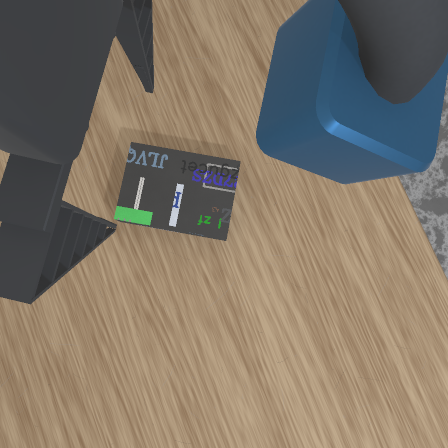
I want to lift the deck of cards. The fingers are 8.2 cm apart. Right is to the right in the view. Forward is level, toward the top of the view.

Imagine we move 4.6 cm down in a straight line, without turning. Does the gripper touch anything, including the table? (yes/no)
no
